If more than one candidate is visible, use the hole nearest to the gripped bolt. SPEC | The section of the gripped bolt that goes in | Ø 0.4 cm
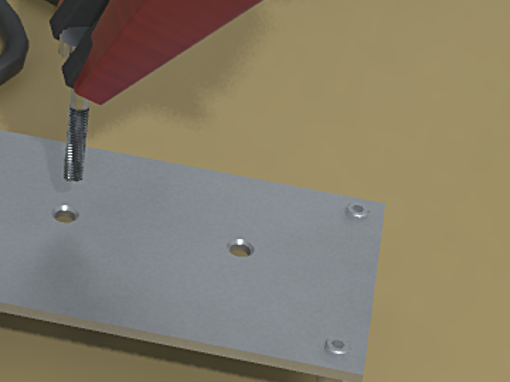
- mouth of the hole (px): (65, 214)
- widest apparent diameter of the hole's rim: 22 px
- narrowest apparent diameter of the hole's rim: 13 px
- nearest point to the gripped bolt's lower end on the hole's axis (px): (69, 178)
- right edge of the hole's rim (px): (75, 215)
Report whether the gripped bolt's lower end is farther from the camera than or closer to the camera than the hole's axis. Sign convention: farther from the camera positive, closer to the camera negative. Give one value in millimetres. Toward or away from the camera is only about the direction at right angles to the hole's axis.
0
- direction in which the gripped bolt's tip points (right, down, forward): [-0.07, 0.81, 0.58]
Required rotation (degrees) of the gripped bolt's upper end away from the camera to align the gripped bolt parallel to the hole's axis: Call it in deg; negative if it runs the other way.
-6
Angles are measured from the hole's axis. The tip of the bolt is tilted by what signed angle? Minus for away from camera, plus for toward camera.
+6°
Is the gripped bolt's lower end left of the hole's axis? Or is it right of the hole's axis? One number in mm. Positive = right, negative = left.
1
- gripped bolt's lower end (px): (73, 177)
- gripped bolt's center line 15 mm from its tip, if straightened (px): (80, 115)
